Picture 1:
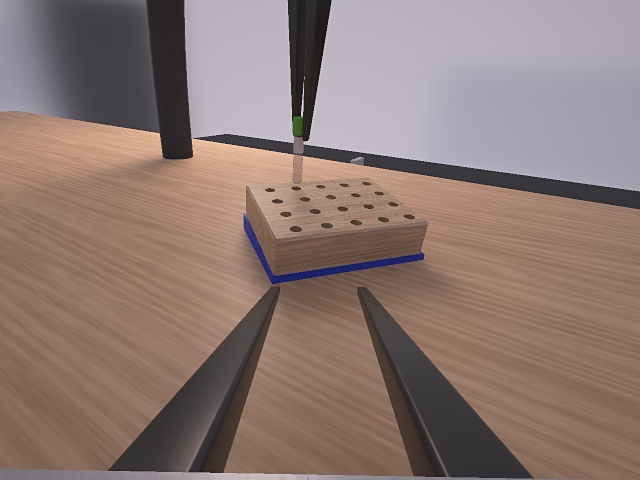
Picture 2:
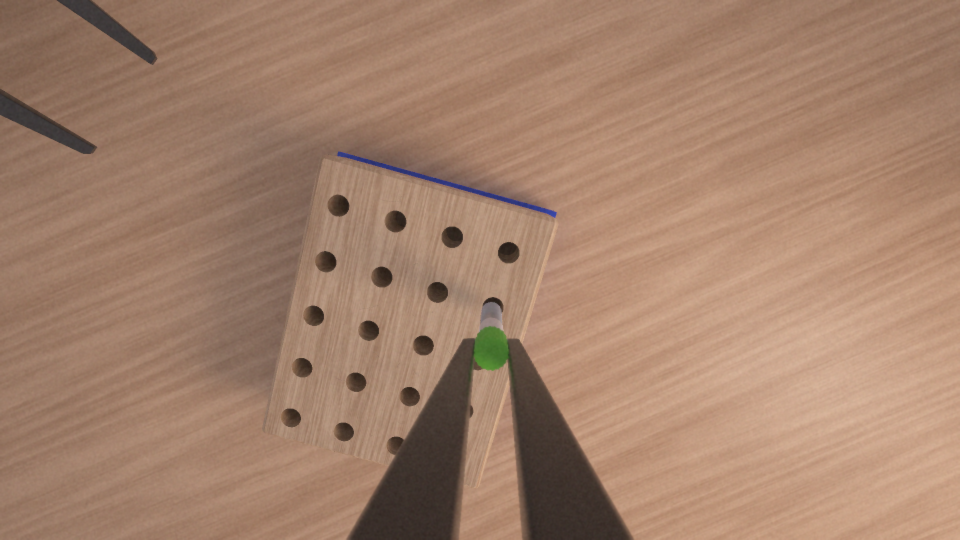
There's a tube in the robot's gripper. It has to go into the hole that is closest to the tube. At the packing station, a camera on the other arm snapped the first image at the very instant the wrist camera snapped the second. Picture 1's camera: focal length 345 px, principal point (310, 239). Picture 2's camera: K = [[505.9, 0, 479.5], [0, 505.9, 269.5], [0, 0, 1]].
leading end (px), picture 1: (297, 182)
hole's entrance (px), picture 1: (296, 188)
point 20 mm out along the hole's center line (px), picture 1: (297, 167)
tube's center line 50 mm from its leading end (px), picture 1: (299, 126)
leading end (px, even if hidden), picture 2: (491, 311)
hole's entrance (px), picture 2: (492, 307)
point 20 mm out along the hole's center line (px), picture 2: (493, 319)
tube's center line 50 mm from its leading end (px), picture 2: (491, 346)
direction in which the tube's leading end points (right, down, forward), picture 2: [0.02, -0.15, 0.99]
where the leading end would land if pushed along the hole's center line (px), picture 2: (491, 308)
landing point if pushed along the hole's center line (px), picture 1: (296, 188)
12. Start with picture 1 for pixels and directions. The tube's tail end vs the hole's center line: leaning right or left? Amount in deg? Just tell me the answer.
left, 1°
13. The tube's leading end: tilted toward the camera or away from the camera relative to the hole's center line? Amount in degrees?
away, 1°
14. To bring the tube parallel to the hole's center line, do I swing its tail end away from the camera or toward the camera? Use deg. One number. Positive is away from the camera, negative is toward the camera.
+1
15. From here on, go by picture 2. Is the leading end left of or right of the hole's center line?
left
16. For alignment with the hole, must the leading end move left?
no
